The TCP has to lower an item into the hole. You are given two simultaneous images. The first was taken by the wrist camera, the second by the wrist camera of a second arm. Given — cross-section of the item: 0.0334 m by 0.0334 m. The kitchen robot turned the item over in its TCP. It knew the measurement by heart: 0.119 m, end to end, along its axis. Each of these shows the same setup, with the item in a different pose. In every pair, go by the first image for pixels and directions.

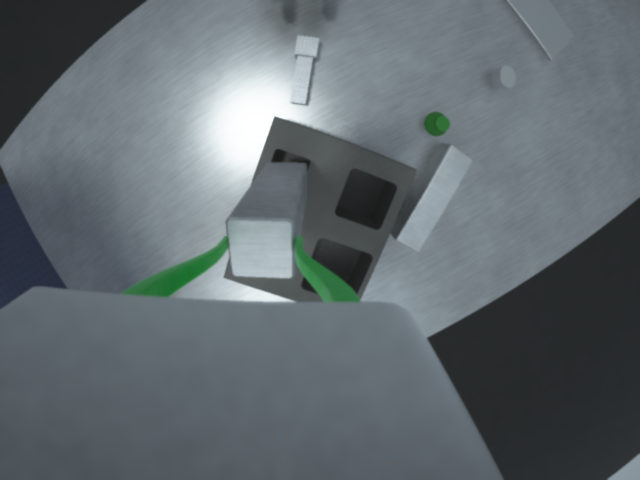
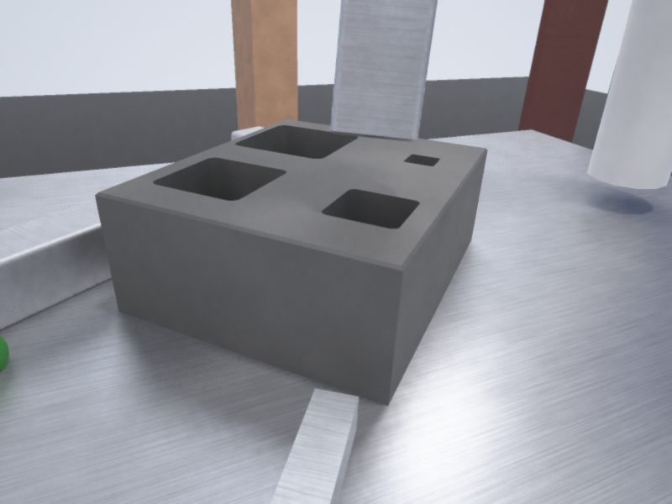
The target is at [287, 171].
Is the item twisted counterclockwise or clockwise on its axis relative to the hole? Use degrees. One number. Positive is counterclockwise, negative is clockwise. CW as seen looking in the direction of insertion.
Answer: 19
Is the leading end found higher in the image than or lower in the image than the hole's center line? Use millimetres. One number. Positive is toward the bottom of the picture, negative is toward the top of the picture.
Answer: 5
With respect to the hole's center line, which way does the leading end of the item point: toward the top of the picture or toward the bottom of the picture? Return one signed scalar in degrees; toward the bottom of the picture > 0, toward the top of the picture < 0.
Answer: -8
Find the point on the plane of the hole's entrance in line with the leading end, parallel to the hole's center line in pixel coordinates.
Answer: [288, 177]
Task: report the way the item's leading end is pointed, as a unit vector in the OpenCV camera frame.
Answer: [0.02, -0.44, 0.90]
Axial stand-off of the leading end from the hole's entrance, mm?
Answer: 30 mm

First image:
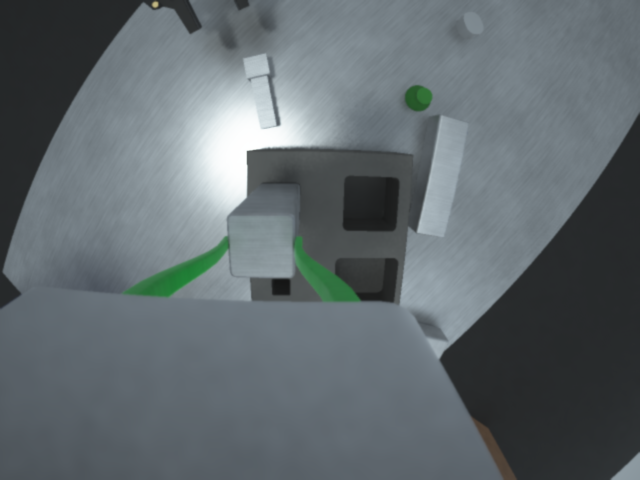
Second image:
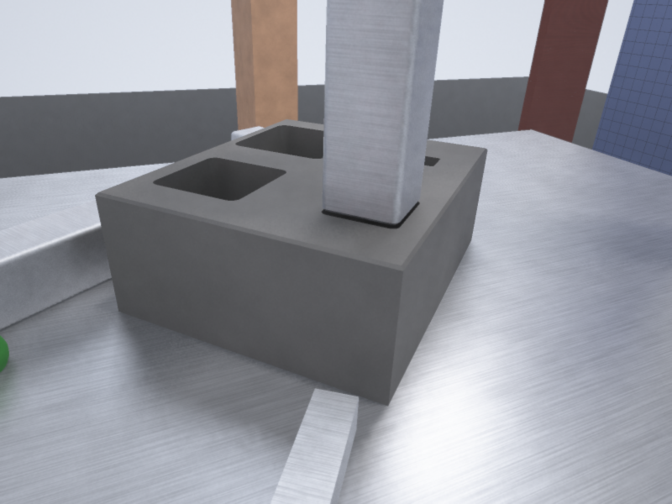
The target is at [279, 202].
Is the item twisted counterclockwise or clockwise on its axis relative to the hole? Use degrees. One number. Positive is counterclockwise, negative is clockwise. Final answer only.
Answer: 0
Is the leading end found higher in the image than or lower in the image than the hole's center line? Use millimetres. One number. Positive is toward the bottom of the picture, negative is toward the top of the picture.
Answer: 0
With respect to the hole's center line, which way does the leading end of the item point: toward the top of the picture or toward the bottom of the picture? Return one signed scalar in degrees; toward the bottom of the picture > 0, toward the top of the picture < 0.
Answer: 0
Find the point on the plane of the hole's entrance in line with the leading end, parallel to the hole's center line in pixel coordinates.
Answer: [279, 202]
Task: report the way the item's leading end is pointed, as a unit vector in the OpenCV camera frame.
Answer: [-0.04, -0.29, 0.96]
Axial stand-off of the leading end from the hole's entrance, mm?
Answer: 1 mm

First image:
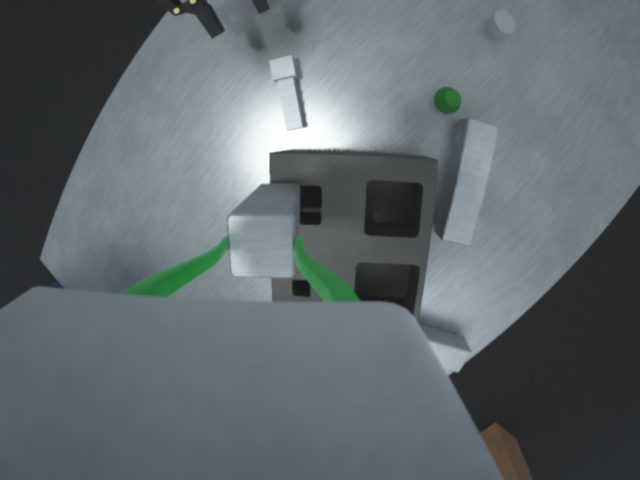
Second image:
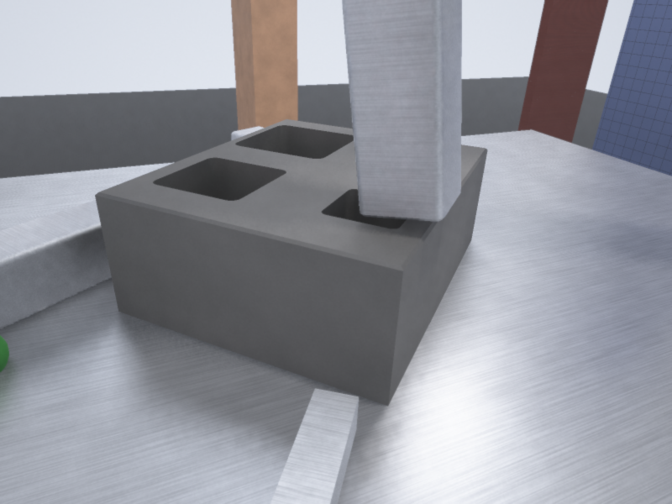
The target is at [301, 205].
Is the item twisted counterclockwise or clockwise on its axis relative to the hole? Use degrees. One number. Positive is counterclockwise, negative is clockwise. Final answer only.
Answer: 0
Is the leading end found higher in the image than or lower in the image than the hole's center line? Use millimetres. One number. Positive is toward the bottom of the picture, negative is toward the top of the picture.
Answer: -3
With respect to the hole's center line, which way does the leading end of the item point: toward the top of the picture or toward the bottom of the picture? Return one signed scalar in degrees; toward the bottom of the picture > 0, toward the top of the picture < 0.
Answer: 1
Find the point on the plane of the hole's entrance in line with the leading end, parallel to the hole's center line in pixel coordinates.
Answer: [281, 201]
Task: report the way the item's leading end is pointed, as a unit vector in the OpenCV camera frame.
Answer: [-0.04, -0.29, 0.96]
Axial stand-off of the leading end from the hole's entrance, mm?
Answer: 6 mm

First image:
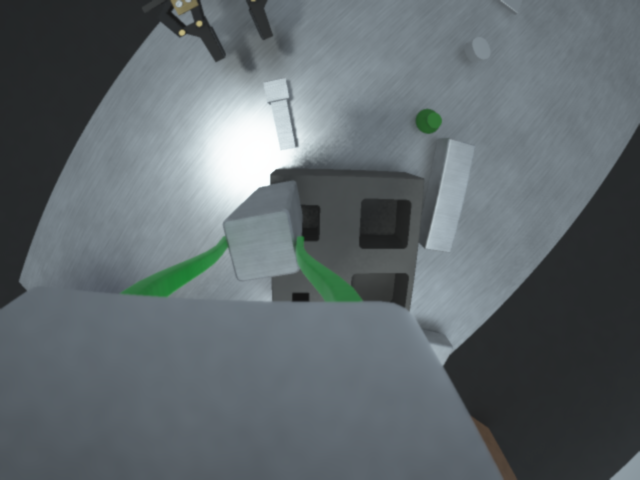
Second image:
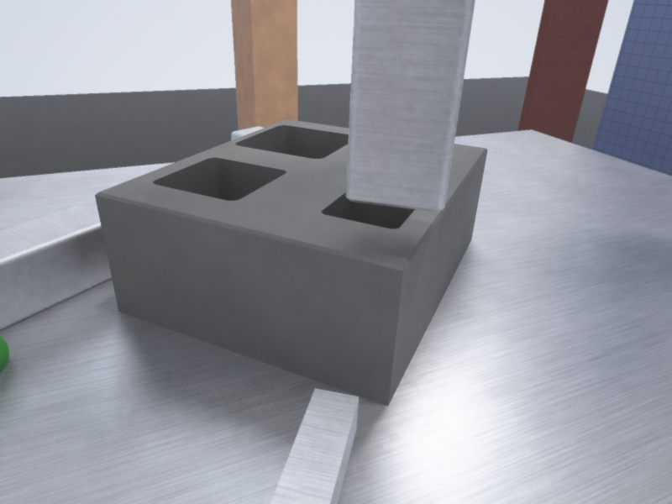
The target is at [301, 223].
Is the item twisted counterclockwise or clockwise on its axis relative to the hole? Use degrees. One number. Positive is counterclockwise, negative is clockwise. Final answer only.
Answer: 11
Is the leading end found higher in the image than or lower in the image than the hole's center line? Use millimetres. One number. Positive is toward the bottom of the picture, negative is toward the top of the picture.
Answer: -22
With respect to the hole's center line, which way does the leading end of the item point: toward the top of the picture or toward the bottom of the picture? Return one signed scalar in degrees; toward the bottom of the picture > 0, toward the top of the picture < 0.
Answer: 0
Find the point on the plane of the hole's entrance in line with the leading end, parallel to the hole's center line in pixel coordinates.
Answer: [281, 199]
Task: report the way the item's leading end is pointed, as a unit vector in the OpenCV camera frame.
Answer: [-0.04, -0.29, 0.96]
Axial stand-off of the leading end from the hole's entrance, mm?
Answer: 18 mm

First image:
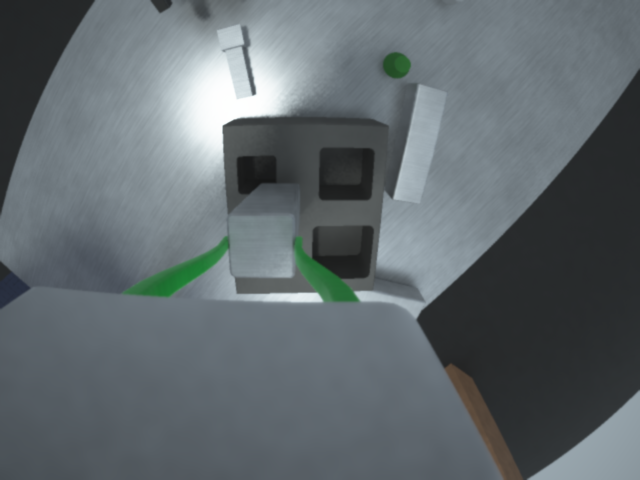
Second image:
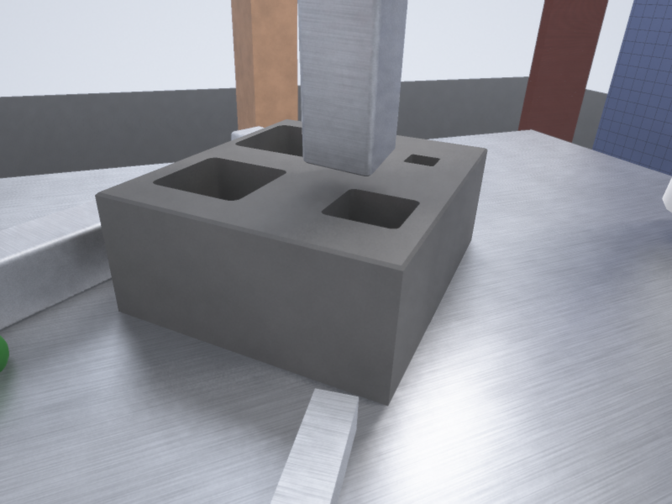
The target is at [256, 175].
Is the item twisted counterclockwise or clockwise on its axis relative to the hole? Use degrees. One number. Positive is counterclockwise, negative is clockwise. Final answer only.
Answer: -1
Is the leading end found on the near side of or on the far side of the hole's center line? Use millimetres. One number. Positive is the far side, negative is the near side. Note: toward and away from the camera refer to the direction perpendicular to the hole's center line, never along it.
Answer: 15
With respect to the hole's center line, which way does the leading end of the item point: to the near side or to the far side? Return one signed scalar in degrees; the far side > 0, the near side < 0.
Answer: 8
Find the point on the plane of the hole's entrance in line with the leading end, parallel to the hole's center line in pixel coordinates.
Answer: [280, 197]
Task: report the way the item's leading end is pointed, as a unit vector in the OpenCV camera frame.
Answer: [-0.04, -0.29, 0.96]
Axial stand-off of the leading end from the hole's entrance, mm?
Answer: 14 mm

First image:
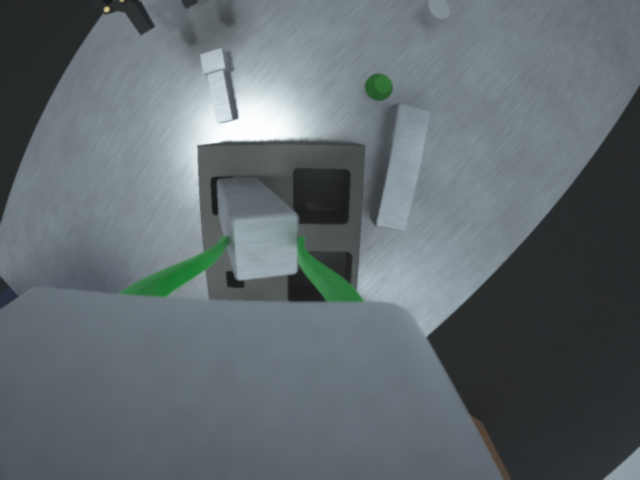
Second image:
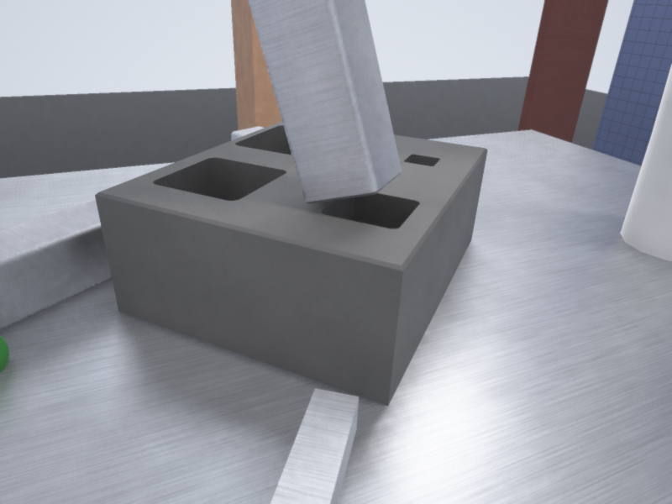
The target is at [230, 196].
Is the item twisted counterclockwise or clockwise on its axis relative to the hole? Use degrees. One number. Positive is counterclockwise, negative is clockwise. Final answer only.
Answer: 0
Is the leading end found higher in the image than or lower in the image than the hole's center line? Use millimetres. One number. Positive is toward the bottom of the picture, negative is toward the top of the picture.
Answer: 0
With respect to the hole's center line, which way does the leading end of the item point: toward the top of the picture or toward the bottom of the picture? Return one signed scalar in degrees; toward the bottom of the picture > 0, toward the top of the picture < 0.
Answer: -2
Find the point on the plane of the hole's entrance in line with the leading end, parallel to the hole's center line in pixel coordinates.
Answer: [239, 195]
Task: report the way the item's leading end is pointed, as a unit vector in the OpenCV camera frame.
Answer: [-0.35, -0.32, 0.88]
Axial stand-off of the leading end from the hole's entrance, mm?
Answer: 7 mm
